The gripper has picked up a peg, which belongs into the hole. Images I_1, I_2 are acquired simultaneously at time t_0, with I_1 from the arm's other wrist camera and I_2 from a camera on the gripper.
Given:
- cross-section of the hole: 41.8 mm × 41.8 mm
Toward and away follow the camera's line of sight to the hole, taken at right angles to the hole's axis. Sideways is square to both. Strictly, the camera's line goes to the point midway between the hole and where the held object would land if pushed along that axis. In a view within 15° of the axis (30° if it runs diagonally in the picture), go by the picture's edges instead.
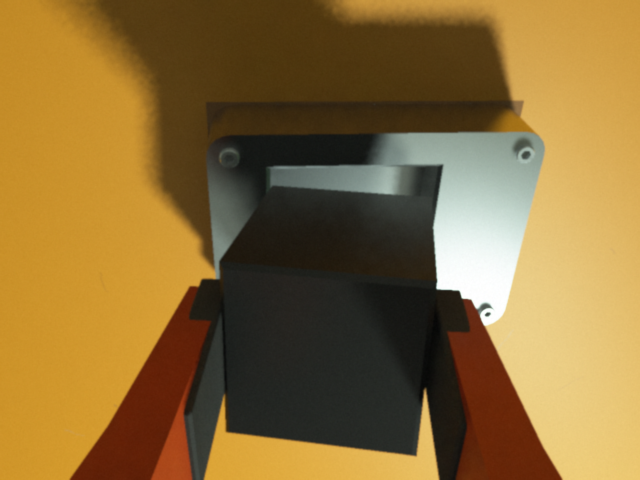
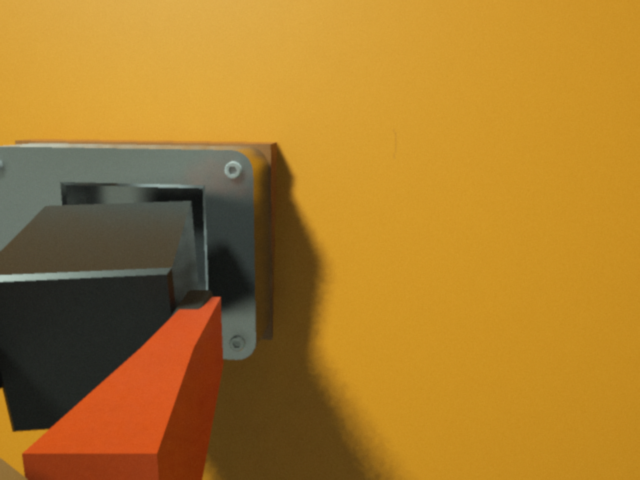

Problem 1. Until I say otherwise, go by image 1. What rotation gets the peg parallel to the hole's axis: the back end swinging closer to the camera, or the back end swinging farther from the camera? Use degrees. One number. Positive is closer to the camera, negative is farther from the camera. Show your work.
Leading end at (347, 261)
30 mm back along its center line: (332, 323)
If it were straight, that would be at (366, 344)
The difference has a component of 24.3 px closer to the camera
At about 3.58 px/mm, that's 24.3 / 3.58 = 6.8 mm
Its back end leans asin(6.8 / 30) = 13° that way, so its leading end points farther from the camera
Answer: -13
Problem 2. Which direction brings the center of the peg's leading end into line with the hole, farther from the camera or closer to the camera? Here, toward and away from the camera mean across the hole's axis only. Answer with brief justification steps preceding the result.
Image 1: leading end at (347, 261), hole at (350, 240)
Image 2: leading end at (128, 266), hole at (135, 257)
Let g be the gap along the axis, d the offset away from image 1's camera, and s the offset to the right in image 1
s ≈ -2.2 mm
In image 1 it looks 4.9 mm out along the axis: 0.57 g + 0.82 d + 0.01 s = 4.9
In image 2 it looks 1.2 mm across the axis (down is positive): -0.97 d - 0.24 s = 1.2
Solving: g = 9.6 mm, d = -0.7 mm
Answer: Farther
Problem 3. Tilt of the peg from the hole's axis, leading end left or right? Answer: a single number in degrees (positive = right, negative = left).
11
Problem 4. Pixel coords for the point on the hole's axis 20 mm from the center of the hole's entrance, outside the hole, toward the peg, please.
(362, 286)
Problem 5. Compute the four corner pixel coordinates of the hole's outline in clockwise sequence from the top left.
(270, 170), (439, 167), (418, 299), (272, 304)
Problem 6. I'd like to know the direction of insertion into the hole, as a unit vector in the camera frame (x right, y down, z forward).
[-0.10, -0.55, 0.83]
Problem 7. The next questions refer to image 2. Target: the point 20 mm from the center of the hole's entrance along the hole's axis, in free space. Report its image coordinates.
(102, 275)
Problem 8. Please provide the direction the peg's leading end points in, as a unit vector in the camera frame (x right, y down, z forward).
[-0.11, -0.37, 0.92]
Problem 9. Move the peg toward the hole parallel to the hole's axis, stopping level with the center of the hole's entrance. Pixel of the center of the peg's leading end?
(143, 258)
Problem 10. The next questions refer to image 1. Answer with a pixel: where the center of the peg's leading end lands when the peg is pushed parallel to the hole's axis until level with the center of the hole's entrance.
(342, 240)
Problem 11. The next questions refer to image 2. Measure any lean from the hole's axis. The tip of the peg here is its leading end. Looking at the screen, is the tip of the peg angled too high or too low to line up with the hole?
Too high
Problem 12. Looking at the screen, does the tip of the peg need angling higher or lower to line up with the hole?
Lower
